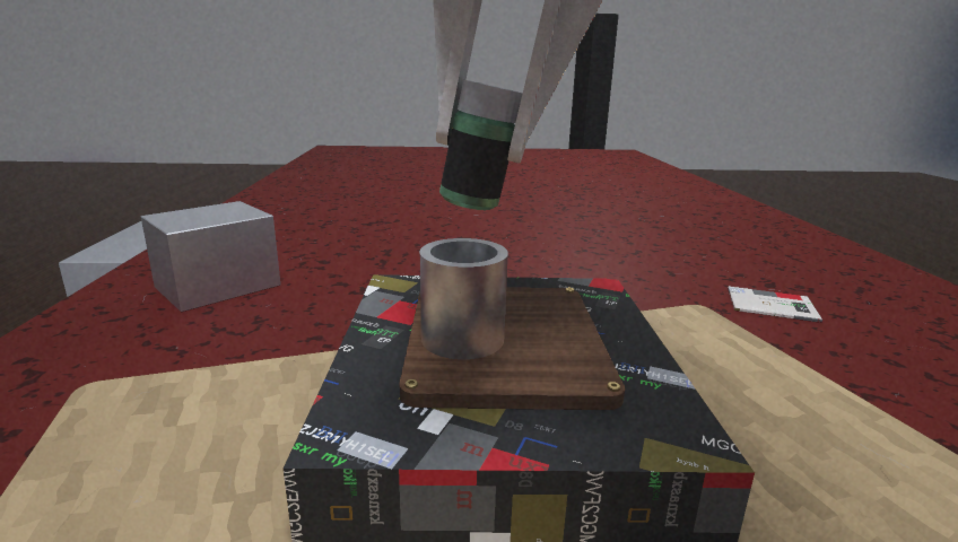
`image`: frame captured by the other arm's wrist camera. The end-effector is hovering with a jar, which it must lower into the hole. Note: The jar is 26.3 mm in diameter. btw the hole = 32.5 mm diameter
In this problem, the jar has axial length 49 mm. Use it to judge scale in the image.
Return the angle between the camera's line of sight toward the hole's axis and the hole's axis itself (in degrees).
71°
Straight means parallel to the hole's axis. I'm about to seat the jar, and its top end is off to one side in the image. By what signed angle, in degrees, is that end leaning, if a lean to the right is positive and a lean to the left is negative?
11°
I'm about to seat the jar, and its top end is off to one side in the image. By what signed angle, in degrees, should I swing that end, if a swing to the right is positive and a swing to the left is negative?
-11°
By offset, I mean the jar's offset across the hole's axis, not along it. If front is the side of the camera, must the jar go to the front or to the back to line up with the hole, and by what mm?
To the back, 13.9 mm.
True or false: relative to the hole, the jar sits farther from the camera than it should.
False
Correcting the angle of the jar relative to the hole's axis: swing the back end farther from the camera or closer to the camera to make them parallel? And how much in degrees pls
0°
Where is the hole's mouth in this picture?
(464, 251)
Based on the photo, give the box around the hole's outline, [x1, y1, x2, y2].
[430, 241, 497, 263]
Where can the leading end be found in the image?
(468, 202)
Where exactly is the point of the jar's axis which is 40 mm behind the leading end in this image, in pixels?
(488, 109)
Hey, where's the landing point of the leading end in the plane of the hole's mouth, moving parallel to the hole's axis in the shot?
(467, 261)
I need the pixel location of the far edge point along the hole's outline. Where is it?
(464, 241)
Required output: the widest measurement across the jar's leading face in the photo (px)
51 px
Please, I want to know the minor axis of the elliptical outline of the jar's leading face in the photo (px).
12 px
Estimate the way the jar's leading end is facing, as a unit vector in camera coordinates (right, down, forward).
[-0.21, 0.92, 0.32]
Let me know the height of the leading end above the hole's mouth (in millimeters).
27.7 mm
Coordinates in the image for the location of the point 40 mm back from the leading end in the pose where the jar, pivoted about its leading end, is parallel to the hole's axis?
(469, 107)
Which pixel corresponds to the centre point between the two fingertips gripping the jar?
(478, 152)
